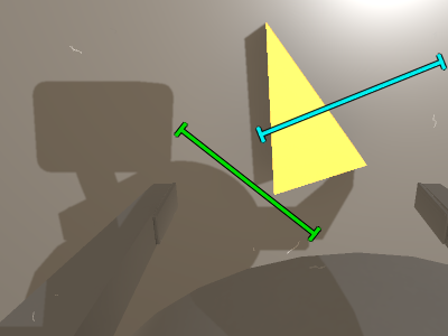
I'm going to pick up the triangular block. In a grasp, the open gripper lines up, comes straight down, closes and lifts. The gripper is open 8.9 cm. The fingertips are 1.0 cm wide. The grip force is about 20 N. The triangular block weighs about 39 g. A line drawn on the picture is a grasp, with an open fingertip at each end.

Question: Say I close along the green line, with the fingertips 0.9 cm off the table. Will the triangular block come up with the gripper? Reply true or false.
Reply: false
